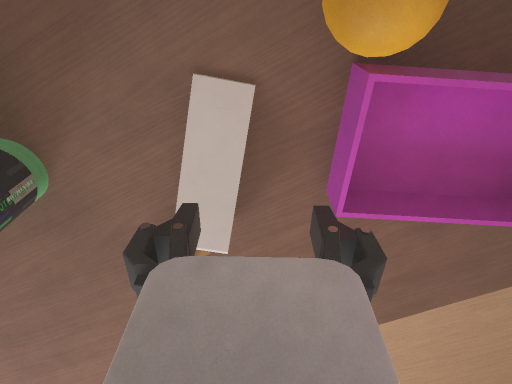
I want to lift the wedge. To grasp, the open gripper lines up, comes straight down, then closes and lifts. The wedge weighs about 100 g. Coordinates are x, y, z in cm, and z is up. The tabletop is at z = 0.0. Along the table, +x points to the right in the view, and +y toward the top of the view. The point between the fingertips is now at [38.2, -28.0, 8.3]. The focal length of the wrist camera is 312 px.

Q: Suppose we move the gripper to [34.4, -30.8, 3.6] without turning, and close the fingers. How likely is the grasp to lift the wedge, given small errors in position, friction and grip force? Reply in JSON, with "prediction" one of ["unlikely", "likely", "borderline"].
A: {"prediction": "borderline"}

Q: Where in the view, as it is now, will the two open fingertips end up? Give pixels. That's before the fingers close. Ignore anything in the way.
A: [161, 211] and [246, 212]
